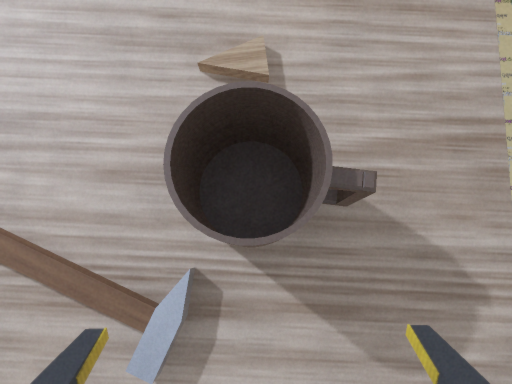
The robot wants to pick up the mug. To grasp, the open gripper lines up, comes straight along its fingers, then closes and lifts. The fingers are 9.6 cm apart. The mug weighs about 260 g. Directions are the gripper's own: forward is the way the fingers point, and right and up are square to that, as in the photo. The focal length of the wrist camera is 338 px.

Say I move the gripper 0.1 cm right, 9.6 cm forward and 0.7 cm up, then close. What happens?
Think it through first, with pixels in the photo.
Open fingertips: (174, 201) and (339, 199)
Their height above the table: 7.2 cm
Way in: clear.
The fingers overlap it by 2.9 cm from their tips.
Width at the pads: 7.9 cm
Once gripped, the pads press on it about 20° from head-on.
Weight: about 260 g
Center of mass: (258, 182)
The pads can hold that.
Answer: It's held firmly, and lifts cleanly.
